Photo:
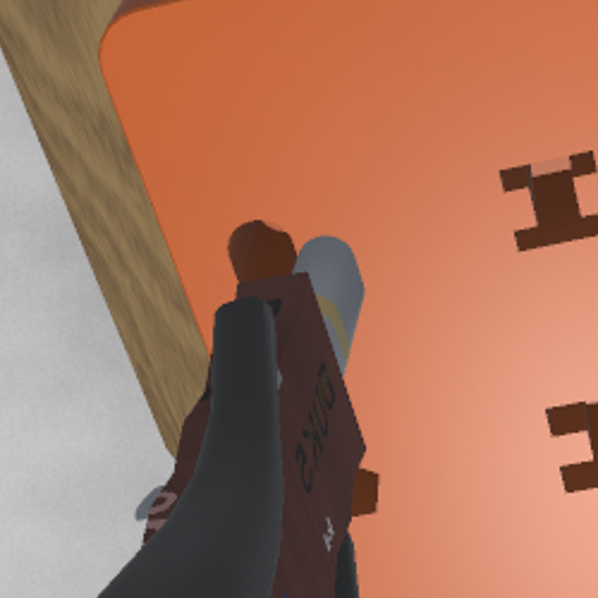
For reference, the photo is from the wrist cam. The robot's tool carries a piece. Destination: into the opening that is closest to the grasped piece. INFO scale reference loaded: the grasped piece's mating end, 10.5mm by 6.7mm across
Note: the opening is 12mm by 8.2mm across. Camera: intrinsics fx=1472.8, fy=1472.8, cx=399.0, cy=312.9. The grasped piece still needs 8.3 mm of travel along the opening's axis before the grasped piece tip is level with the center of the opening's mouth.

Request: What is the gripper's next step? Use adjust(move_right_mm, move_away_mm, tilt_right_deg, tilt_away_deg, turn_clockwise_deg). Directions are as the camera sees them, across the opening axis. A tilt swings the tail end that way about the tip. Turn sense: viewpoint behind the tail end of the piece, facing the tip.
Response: adjust(-7.9, 5.1, 4, -3, 0)
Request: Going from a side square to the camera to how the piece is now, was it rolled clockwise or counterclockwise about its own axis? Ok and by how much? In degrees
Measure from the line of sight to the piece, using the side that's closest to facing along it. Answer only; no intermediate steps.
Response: 30° counterclockwise
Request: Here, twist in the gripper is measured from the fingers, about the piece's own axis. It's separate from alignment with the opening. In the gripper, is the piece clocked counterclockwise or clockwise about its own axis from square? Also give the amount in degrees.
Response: 0°
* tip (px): (332, 273)
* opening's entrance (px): (265, 263)
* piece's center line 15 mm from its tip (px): (310, 345)
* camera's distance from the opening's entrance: 18.0 cm
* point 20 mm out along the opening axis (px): (246, 352)
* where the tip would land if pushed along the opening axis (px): (337, 239)
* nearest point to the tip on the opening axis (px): (258, 298)
